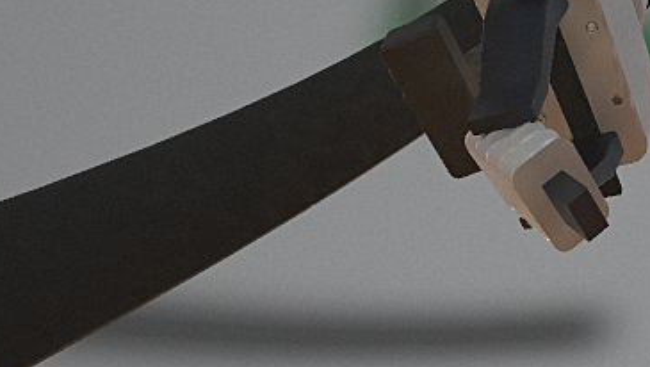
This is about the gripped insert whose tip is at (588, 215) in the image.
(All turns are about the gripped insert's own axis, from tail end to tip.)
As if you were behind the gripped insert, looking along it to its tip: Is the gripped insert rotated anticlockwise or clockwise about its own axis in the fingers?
Clockwise
